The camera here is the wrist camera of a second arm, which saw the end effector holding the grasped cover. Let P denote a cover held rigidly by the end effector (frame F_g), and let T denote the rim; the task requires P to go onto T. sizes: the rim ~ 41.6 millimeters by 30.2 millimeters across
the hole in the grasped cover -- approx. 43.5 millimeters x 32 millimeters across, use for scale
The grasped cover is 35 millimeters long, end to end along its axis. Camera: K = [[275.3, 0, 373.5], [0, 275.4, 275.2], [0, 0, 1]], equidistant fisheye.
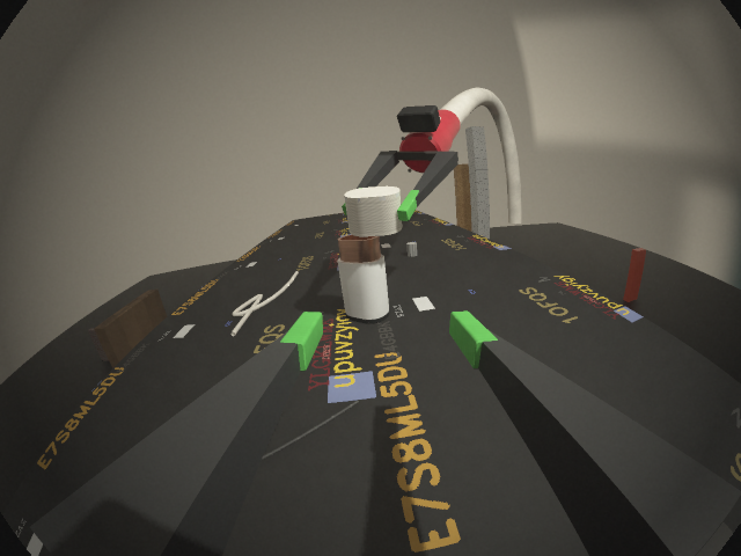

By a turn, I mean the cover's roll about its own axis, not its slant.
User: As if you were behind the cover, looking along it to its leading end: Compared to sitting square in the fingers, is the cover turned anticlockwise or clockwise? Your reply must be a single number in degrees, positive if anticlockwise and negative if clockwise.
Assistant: 25

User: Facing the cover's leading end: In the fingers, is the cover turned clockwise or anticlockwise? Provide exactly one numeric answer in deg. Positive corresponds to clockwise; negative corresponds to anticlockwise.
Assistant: 25

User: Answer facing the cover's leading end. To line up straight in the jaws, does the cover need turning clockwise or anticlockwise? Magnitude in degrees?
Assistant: Anticlockwise, 25°
